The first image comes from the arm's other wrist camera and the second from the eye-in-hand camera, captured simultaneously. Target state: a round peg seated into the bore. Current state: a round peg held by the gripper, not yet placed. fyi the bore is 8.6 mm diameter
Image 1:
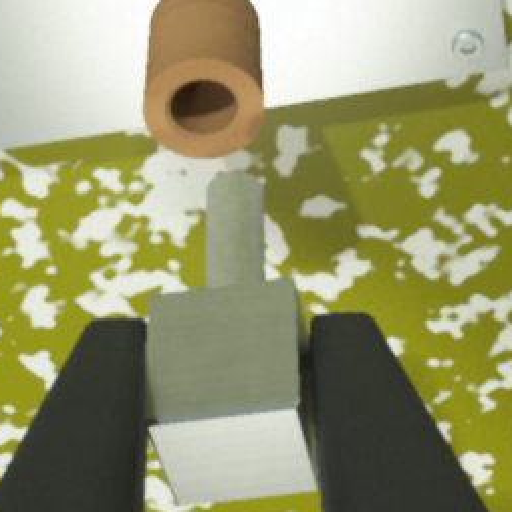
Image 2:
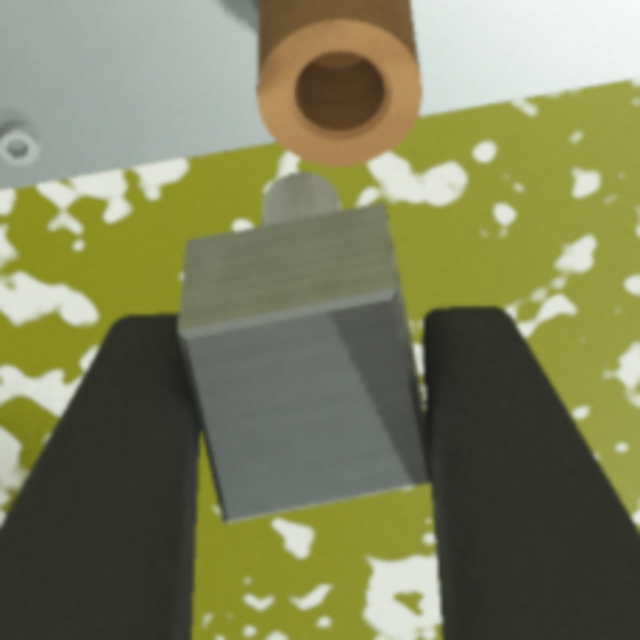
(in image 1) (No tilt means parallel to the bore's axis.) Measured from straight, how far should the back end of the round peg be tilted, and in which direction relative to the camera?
9°, toward the camera
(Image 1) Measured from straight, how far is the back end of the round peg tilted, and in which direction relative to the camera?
9°, away from the camera
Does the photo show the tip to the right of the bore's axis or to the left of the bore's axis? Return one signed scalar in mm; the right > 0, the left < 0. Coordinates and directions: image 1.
3.7
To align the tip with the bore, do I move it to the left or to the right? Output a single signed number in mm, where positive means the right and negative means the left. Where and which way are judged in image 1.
-3.7
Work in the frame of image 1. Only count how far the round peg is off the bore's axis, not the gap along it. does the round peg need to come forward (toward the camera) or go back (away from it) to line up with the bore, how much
back, 1.3 mm
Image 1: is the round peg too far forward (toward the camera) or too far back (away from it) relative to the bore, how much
too far forward, 1.3 mm
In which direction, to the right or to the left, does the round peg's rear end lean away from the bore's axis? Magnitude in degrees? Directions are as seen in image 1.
0°
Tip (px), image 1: (234, 187)
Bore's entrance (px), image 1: (203, 110)
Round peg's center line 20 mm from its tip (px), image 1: (235, 325)
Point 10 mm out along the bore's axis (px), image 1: (203, 157)
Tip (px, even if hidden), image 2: (301, 205)
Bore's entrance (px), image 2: (339, 94)
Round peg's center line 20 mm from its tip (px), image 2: (305, 307)
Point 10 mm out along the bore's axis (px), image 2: (342, 147)
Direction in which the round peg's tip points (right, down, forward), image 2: [-0.06, -0.27, 0.96]
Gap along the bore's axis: 17.5 mm
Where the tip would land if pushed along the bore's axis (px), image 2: (299, 107)
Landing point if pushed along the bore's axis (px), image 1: (233, 101)
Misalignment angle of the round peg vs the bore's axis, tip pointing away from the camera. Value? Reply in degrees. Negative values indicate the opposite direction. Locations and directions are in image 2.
9
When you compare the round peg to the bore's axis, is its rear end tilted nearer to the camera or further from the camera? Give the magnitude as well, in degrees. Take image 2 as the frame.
9° nearer
